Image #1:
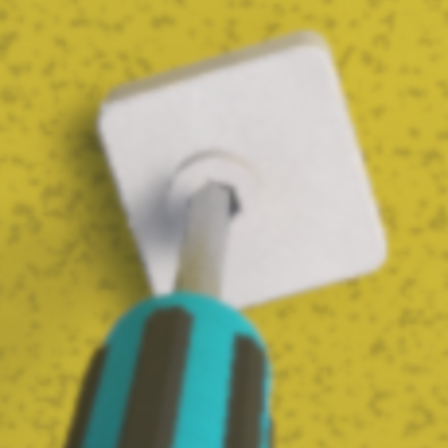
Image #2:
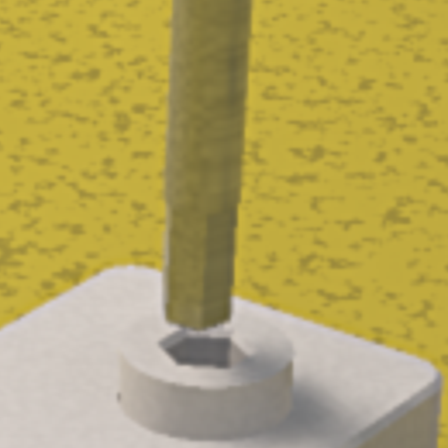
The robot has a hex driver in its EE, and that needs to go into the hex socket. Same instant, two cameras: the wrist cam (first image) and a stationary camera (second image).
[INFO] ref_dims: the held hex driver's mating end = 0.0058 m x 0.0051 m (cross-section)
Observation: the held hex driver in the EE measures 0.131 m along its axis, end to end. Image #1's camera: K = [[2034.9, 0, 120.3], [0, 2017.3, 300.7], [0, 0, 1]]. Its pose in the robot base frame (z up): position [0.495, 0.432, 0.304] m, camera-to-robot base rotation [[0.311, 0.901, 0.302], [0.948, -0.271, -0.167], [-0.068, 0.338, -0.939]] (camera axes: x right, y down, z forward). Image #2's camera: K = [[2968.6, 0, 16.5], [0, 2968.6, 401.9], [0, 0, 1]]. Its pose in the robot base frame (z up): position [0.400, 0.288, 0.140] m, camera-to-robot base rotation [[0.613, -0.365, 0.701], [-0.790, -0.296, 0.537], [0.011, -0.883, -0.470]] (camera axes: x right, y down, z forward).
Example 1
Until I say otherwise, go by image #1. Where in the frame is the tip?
(211, 201)
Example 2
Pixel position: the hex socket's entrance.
(215, 205)
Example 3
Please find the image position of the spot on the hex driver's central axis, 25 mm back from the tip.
(202, 258)
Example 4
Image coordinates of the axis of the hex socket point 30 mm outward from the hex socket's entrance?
(209, 276)
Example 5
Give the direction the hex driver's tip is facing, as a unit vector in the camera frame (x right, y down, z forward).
[0.09, -0.33, 0.94]
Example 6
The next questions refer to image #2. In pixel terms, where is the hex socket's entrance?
(206, 346)
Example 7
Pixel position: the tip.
(195, 316)
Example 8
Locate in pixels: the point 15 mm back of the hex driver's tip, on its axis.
(205, 137)
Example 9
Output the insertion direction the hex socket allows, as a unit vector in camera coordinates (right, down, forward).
[-0.01, 0.88, 0.47]
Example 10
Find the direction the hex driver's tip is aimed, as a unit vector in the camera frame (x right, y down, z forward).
[-0.02, 0.87, 0.49]
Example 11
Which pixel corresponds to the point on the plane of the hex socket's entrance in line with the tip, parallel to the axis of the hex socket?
(194, 353)
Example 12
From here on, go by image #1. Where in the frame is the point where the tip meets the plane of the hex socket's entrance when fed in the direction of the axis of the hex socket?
(212, 194)
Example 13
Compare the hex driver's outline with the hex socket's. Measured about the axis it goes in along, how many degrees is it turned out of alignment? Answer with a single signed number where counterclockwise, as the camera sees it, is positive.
-18 degrees
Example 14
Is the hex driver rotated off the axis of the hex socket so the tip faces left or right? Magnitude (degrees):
right, 1°
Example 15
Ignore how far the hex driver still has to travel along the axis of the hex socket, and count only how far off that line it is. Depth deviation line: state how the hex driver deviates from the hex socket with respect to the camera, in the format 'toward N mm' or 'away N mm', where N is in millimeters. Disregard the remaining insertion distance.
toward 1 mm
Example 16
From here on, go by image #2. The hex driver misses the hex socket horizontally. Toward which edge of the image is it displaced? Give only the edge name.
left
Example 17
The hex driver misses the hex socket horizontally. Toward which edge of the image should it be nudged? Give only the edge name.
right
